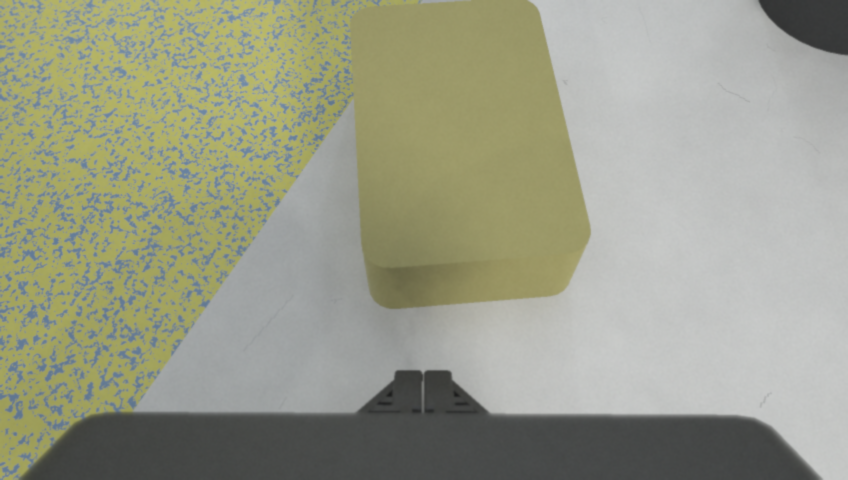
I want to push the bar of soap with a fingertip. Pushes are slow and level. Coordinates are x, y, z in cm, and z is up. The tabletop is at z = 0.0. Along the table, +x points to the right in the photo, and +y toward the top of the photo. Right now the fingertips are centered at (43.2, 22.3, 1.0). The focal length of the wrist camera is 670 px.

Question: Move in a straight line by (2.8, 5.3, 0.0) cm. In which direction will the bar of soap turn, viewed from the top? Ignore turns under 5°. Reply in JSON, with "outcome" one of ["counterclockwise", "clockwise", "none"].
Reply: {"outcome": "counterclockwise"}

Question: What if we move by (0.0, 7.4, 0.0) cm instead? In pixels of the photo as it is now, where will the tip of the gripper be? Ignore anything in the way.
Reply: (423, 124)

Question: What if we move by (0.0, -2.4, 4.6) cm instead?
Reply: (423, 457)
